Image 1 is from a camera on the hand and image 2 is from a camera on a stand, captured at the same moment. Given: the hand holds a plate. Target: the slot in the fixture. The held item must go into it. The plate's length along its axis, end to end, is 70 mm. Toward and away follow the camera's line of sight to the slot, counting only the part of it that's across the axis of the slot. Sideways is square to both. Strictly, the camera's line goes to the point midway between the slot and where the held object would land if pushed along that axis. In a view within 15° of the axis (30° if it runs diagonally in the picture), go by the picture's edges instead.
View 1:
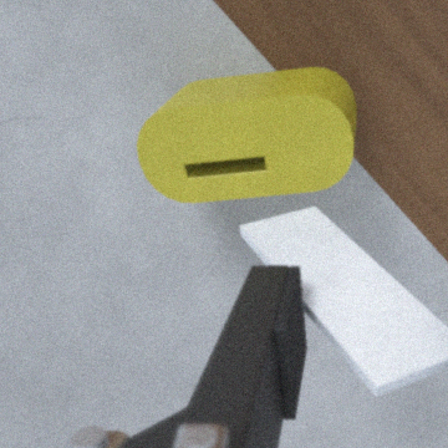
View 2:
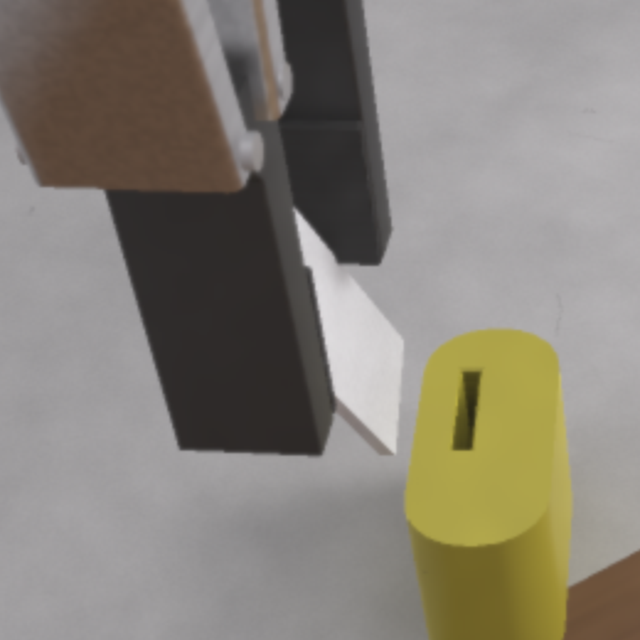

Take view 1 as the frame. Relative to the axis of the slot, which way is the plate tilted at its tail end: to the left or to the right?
Right

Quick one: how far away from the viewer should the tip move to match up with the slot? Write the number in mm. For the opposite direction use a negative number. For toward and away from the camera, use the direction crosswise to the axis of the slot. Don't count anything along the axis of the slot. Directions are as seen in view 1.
-0.1

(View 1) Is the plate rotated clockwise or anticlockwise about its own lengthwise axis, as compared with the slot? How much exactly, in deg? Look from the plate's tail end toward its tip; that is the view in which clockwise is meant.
Clockwise, 4 degrees

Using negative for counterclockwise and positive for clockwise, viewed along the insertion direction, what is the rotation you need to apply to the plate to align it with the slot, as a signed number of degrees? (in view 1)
-4°

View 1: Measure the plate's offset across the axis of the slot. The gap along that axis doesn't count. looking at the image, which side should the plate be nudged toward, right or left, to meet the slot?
left
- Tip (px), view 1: (278, 220)
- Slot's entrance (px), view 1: (225, 168)
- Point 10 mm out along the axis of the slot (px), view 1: (218, 180)
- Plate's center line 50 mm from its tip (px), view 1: (372, 318)
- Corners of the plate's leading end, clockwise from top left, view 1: (239, 225), (314, 206), (315, 215), (240, 234)
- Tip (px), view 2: (392, 398)
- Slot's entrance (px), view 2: (466, 408)
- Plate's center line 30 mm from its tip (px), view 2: (337, 337)
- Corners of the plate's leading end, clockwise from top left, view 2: (389, 341), (404, 340), (395, 455), (381, 456)
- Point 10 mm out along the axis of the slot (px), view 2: (460, 367)
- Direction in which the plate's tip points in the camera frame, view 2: [0.20, 0.28, 0.94]
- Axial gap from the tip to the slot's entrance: 16.2 mm
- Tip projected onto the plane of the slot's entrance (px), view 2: (404, 465)
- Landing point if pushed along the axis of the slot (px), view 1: (285, 197)
